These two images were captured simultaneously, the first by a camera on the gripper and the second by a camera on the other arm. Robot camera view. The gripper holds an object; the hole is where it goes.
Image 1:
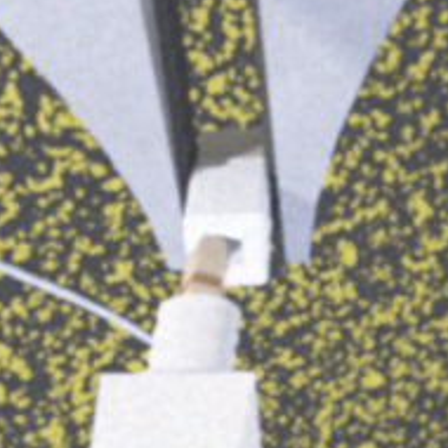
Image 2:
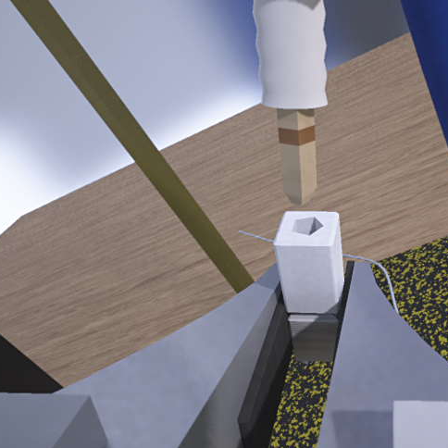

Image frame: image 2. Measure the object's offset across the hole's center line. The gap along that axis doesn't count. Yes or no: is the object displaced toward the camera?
Yes
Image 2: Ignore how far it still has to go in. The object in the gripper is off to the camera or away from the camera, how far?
To the camera, 4 mm.
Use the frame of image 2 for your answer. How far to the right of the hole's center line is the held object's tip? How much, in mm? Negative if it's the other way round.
0
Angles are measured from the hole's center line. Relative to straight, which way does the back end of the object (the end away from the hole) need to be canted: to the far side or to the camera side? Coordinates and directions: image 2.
Camera side
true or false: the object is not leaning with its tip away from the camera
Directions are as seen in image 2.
true
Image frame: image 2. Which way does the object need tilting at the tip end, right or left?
Right
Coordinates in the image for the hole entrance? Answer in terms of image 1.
(226, 252)
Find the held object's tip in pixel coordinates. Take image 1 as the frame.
(211, 241)
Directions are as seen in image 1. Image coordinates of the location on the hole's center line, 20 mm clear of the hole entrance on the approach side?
(213, 364)
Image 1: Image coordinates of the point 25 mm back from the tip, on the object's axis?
(180, 430)
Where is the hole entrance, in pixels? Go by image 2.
(306, 225)
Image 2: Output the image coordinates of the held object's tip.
(300, 201)
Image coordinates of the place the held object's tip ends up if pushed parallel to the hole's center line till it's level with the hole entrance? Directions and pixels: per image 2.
(306, 246)
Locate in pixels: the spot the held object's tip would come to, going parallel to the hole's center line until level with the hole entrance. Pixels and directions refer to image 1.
(216, 210)
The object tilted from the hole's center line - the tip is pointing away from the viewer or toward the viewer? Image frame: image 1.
Toward
